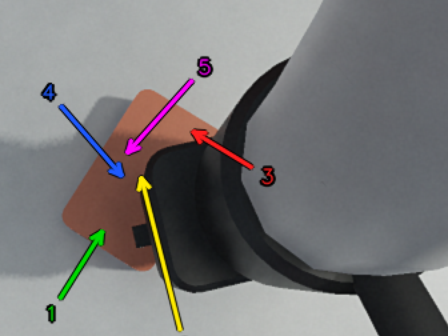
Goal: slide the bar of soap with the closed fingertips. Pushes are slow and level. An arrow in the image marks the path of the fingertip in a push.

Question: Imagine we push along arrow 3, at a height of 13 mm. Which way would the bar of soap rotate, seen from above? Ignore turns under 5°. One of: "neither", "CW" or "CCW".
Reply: CCW
